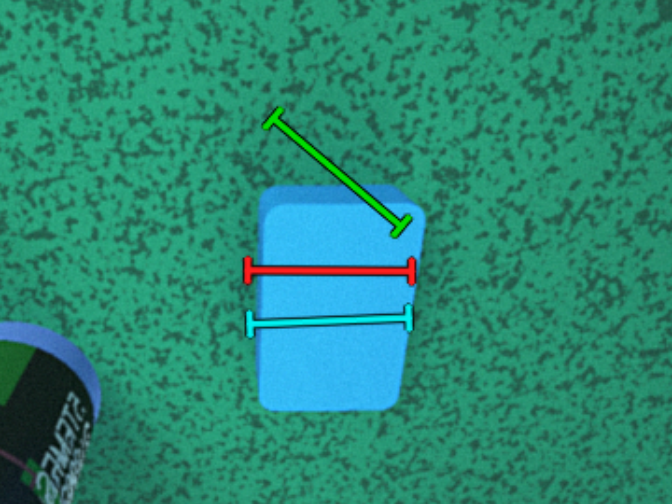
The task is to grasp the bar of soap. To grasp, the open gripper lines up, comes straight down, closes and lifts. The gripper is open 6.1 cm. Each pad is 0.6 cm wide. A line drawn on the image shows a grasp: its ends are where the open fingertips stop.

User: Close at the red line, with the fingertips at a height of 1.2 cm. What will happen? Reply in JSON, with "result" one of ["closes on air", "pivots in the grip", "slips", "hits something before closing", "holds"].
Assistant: {"result": "holds"}
